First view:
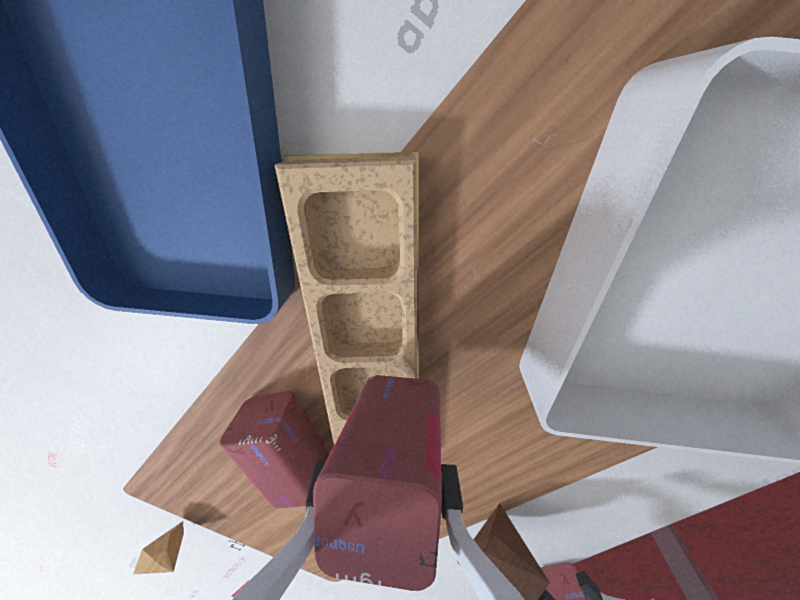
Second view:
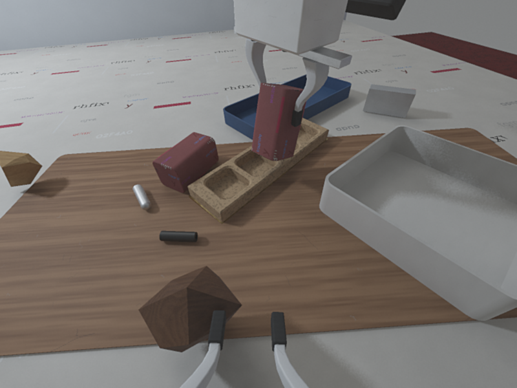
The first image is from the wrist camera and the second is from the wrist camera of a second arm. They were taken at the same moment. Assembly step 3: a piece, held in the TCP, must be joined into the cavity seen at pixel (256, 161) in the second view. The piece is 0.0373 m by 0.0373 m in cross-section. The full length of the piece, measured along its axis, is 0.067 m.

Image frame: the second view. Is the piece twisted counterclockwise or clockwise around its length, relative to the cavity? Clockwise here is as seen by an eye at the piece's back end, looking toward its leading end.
Clockwise

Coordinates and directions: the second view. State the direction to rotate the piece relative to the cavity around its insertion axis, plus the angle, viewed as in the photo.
counterclockwise, 3.1°

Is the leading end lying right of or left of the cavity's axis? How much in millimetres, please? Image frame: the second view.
Right, 18.0 mm

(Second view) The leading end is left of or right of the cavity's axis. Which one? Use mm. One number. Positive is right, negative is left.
18.0

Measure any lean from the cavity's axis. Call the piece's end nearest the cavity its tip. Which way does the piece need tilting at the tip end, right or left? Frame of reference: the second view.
Right

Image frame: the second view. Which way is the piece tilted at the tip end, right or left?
Left

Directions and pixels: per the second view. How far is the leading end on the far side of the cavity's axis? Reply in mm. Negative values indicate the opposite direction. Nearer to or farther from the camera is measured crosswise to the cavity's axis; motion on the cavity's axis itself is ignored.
-5.7

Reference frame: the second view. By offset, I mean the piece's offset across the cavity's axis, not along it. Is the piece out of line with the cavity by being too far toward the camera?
Yes

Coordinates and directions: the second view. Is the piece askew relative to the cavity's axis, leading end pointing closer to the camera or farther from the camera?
Closer
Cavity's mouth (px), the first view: (370,395)
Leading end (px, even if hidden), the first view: (401,411)
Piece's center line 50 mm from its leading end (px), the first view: (384,489)
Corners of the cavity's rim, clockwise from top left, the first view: (331,370), (403,369), (405,417), (340,419)
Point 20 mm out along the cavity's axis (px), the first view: (367,425)
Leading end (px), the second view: (272,153)
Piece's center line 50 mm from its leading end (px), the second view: (281,105)
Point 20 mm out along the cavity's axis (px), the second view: (256,147)
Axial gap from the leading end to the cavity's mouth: 17.6 mm
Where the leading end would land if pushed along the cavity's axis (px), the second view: (271,165)
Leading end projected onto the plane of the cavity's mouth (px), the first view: (401,385)

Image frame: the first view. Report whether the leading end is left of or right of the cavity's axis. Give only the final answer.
Right

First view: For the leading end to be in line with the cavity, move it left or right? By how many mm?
Left, 16.7 mm
